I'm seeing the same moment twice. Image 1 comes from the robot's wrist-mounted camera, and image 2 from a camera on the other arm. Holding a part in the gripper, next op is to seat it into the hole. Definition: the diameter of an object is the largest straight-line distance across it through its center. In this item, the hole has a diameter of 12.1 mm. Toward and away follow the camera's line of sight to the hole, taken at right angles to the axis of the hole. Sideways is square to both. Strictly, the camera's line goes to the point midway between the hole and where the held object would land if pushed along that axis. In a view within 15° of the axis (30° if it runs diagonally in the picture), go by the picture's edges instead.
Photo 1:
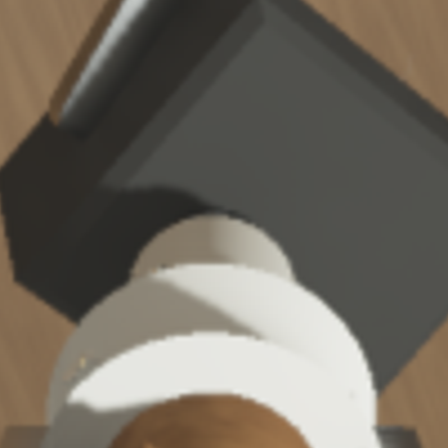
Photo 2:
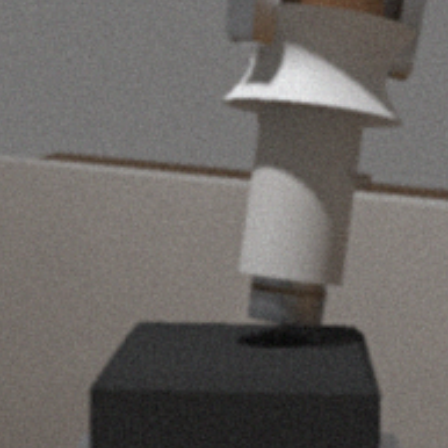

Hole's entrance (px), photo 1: (210, 268)
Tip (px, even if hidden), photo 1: (212, 266)
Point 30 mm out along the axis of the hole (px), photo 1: (265, 394)
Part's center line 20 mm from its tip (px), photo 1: (211, 351)
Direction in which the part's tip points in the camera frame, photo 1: [-0.01, -0.29, 0.96]
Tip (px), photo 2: (284, 321)
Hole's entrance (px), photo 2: (276, 339)
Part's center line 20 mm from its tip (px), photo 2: (301, 194)
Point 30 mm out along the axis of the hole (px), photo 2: (278, 149)
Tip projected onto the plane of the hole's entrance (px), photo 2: (284, 340)
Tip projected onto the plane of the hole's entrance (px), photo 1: (207, 254)
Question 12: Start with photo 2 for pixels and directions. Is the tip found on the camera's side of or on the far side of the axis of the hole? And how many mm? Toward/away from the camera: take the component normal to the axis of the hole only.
Camera's side, 1.0 mm
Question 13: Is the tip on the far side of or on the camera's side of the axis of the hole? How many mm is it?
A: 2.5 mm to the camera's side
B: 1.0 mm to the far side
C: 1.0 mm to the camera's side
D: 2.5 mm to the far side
C
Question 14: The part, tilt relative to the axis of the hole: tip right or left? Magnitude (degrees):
Left, 7°
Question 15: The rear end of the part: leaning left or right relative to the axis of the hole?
Right
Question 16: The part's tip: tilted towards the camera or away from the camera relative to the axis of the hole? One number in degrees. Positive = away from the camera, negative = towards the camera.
-7
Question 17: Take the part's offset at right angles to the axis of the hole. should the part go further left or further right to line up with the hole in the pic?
further left
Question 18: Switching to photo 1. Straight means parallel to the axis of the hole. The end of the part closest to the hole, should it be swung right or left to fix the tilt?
It should be swung left.
